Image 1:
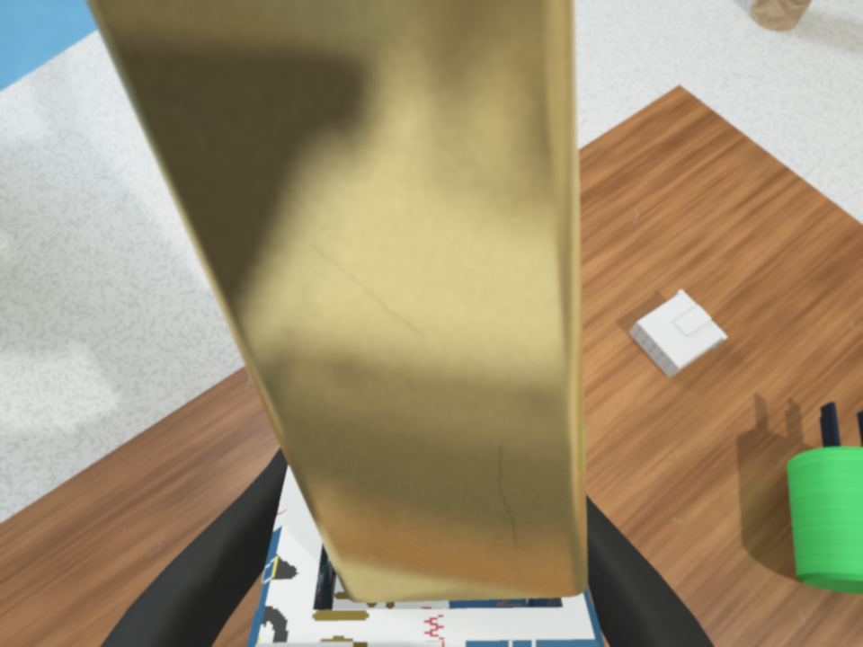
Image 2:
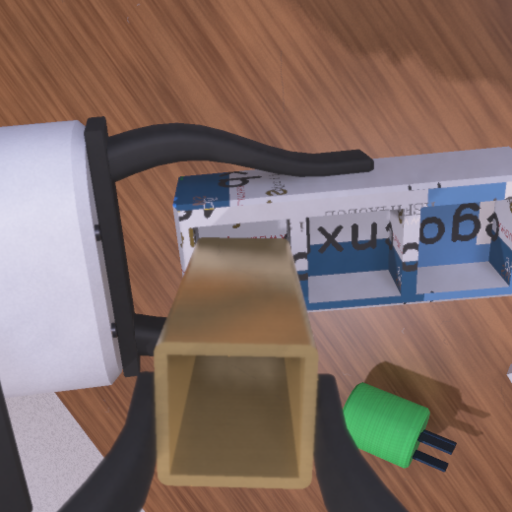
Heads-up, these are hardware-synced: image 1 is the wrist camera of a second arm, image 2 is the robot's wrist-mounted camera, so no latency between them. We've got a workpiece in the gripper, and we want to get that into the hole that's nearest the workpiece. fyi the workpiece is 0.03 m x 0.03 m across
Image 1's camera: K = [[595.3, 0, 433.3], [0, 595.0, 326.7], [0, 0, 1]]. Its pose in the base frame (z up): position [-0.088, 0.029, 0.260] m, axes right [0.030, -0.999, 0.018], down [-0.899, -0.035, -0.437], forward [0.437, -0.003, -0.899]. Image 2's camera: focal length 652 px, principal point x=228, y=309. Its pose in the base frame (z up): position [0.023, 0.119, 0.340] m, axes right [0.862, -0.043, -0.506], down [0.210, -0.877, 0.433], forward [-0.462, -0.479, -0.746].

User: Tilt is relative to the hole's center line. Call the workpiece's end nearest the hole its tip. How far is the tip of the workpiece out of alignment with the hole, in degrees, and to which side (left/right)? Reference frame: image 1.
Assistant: 11 degrees, right
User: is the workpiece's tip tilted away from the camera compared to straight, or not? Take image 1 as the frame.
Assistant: yes
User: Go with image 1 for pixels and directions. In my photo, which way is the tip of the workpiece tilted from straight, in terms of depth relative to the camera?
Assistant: Away from the camera
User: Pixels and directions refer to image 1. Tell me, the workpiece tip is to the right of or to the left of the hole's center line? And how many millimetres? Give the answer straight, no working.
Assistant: 4.2 mm right
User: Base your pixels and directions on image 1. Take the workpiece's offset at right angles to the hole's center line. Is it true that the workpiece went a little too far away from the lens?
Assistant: No
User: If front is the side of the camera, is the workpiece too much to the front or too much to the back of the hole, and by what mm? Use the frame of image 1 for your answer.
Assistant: Too much to the front, 0.8 mm.
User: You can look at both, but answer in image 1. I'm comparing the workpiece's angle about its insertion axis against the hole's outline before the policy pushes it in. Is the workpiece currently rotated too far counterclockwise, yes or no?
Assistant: No.
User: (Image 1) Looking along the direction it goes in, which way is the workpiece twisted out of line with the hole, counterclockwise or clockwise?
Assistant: It's twisted 6° clockwise out of line.
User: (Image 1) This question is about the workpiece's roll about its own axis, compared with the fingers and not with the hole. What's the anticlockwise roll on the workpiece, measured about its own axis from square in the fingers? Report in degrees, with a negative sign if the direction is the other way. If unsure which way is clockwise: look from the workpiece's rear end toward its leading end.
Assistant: 0
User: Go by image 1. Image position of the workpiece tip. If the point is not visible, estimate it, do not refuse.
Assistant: x=464, y=498
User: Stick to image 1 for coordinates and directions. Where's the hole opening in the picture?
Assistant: x=434, y=507
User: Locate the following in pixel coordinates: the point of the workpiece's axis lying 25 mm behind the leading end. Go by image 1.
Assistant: x=437, y=359
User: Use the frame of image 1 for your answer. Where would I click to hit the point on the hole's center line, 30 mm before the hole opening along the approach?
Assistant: x=444, y=336
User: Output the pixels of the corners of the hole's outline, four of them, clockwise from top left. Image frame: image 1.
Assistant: x=338, y=432, x=523, y=433, x=563, y=607, x=312, y=610
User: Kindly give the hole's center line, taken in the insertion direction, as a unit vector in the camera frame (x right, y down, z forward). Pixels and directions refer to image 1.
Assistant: [-0.04, 0.83, 0.55]
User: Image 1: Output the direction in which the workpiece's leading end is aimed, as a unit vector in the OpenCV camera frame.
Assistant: [0.16, 0.81, 0.57]
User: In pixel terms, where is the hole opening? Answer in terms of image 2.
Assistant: x=244, y=267
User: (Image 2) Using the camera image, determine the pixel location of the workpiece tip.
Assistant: x=242, y=283
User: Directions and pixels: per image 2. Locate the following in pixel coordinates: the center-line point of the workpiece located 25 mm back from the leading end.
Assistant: x=241, y=306
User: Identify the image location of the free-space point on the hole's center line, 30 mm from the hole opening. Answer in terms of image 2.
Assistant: x=247, y=311
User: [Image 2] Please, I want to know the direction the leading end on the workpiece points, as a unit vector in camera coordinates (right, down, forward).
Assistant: [0.03, -0.31, 0.95]
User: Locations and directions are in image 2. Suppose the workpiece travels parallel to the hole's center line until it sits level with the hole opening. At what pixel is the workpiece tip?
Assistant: x=242, y=278
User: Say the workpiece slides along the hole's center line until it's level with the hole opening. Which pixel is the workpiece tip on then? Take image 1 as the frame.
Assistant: x=463, y=514
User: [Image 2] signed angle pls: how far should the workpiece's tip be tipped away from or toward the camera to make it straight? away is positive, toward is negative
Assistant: -11°
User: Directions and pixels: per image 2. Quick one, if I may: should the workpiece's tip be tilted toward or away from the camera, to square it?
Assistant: Toward
